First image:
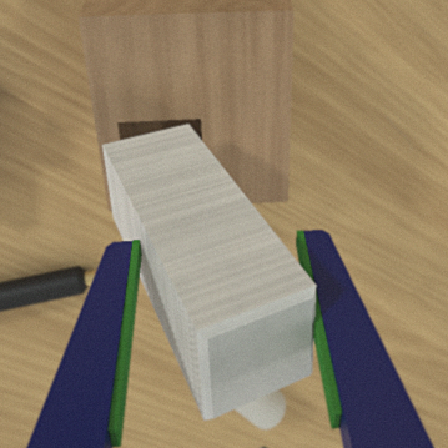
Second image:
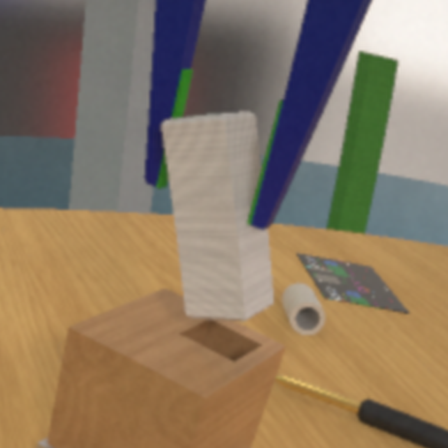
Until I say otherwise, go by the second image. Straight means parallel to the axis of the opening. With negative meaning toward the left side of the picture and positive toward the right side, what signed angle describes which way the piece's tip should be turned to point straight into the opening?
-21°
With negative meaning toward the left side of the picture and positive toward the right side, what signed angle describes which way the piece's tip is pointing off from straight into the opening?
+21°
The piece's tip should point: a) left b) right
a
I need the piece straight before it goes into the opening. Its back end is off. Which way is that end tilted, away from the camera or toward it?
Away from the camera.
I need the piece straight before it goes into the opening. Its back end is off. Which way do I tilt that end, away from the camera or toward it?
Toward the camera.
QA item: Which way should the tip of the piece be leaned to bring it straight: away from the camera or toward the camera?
The tip should be leaned 6° away from the camera.
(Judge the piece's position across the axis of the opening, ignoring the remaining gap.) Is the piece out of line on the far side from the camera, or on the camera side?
On the camera side, 5.0 mm.
